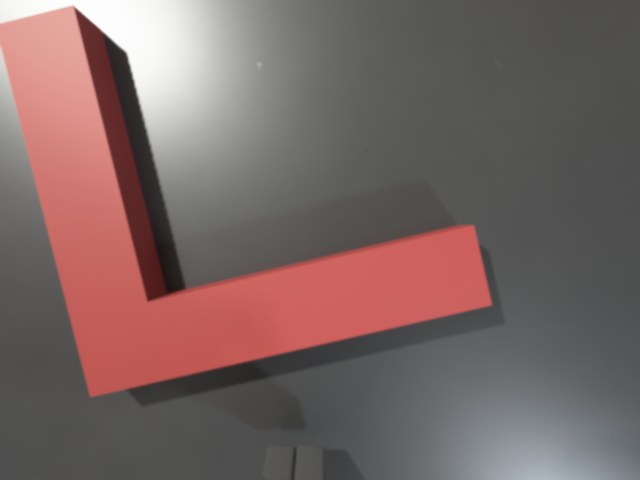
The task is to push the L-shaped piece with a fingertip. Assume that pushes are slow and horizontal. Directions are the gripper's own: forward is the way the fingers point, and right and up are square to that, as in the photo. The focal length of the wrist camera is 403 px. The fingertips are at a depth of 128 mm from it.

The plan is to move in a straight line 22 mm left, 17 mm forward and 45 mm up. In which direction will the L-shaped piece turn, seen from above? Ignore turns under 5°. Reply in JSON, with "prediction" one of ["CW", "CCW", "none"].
{"prediction": "none"}
